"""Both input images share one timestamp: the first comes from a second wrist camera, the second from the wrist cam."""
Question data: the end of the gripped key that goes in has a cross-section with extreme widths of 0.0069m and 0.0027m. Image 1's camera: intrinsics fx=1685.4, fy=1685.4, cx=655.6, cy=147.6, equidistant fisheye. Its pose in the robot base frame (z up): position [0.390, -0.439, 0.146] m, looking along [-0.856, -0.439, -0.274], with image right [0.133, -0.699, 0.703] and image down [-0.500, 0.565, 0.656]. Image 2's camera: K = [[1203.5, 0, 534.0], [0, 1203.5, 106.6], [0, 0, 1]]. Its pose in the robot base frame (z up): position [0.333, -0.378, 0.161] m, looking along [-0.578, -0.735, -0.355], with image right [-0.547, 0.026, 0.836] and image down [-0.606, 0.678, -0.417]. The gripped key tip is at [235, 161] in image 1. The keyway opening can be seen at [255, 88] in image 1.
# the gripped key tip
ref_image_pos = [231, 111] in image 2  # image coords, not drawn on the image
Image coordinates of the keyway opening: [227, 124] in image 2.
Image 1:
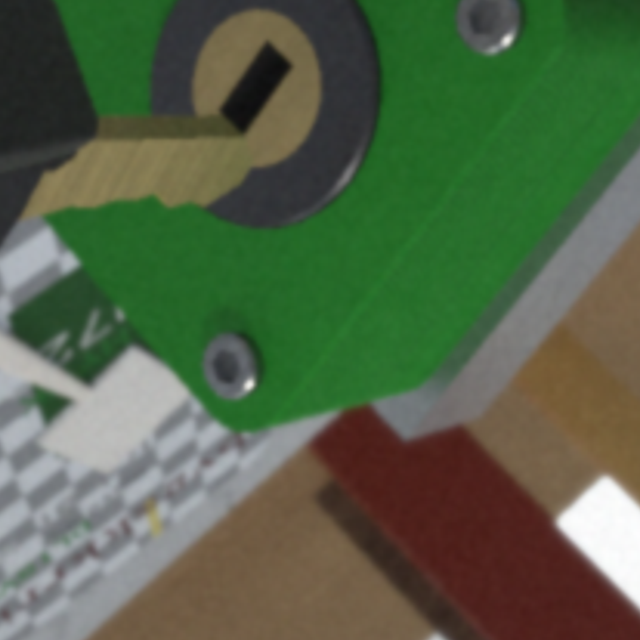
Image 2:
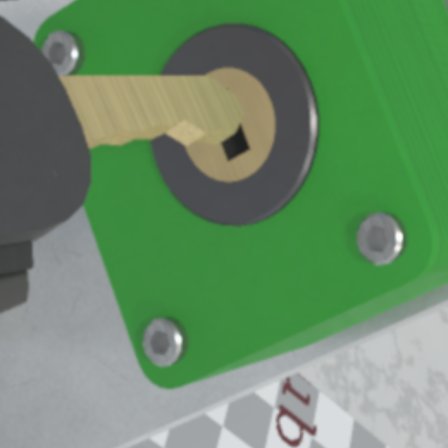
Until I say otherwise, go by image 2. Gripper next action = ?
Roll the gripped key 4° clockwise, as seen from its rear end. Shift the gripped key 1.5 mm toward the bottom of the picture and 7.2 mm to the far side. Then guide it straight in.
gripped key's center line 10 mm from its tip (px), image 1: [153, 165]
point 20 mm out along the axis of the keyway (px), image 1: [98, 81]
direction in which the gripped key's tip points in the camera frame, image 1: [0.38, -0.02, 0.92]
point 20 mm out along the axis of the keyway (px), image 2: [100, 127]
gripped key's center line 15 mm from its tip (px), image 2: [131, 115]
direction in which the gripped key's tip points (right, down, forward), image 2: [0.38, -0.02, 0.92]
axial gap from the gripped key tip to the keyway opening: 8.9 mm
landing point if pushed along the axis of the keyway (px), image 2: [280, 110]
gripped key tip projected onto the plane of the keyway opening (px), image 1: [299, 160]
